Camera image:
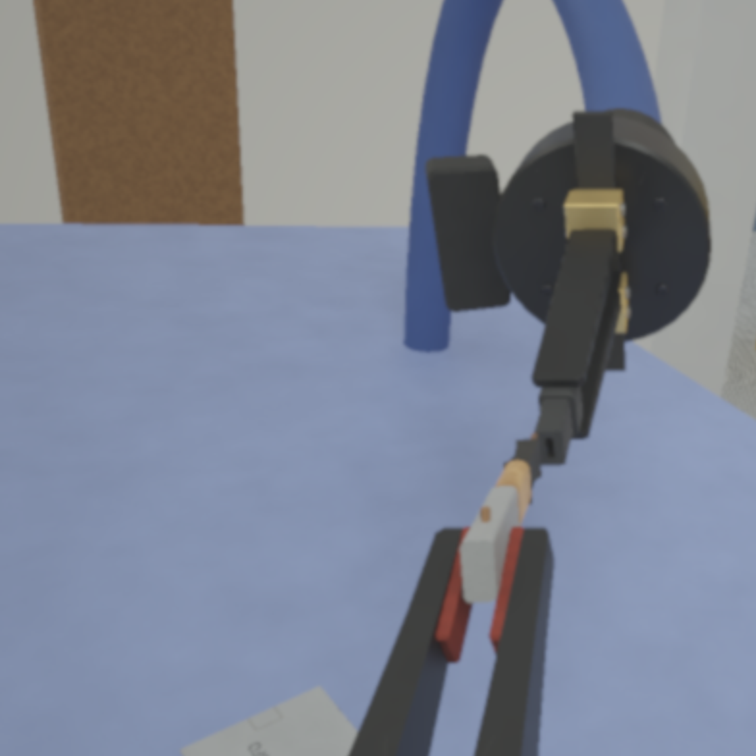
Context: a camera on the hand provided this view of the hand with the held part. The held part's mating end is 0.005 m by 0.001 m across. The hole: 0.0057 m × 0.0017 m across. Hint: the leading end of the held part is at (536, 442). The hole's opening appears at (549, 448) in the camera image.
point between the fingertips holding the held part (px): (498, 539)
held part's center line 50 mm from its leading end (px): (501, 520)
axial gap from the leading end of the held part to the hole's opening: 10 mm
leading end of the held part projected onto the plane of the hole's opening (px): (543, 417)

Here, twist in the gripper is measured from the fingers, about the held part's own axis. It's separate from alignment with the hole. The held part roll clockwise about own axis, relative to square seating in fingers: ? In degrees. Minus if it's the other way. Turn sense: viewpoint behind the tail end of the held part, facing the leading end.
-1

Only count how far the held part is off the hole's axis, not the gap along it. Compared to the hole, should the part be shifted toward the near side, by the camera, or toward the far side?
Toward the far side, 8 mm.

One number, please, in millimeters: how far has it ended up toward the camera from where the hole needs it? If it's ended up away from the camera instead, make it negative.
+8 mm

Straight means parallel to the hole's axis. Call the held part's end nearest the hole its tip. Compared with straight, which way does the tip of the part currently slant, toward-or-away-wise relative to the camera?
Away from the camera

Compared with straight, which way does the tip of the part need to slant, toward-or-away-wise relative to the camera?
Toward the camera

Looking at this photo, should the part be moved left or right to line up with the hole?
It should be moved right.

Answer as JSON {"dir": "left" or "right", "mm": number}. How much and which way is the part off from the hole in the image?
{"dir": "left", "mm": 3}
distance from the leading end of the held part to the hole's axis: 9 mm
